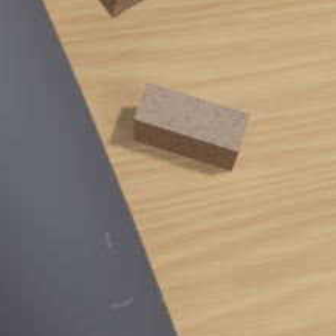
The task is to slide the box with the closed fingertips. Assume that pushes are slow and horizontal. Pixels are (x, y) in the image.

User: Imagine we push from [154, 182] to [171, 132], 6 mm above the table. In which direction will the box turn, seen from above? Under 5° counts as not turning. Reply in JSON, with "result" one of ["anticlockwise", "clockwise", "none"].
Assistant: {"result": "clockwise"}
